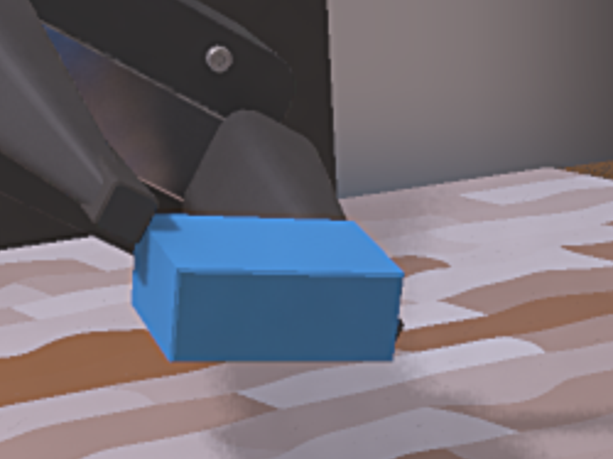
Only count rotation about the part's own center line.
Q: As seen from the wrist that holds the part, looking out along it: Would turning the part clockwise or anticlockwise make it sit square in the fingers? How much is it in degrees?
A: 24° anticlockwise

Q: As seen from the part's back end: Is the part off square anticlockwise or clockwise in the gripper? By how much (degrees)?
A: 24° clockwise

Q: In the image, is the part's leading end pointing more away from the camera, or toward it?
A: toward

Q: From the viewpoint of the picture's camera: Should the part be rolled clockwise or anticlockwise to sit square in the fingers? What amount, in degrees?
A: 24° clockwise

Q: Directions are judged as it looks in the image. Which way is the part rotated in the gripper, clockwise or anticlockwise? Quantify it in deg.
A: 24° anticlockwise
